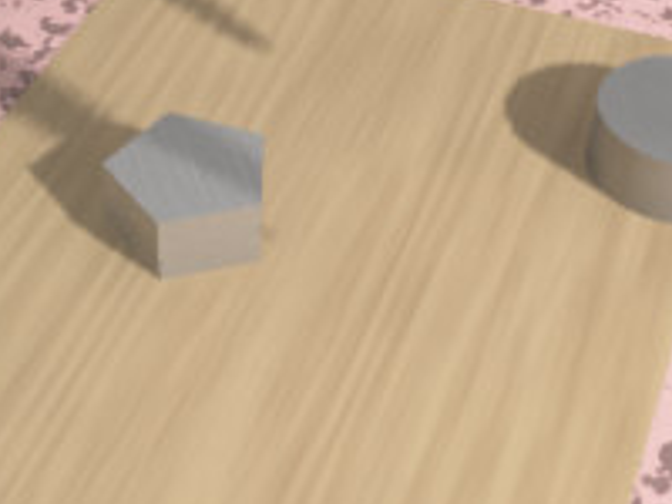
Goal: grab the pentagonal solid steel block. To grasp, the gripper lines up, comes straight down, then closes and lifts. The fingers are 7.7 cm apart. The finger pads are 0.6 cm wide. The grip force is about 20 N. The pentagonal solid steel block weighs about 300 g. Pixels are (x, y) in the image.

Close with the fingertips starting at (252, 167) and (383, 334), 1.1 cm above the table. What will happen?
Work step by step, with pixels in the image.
Way in: a finger hits the pentagonal solid steel block at (246, 139).
Answer: A finger hits the pentagonal solid steel block on the way in.
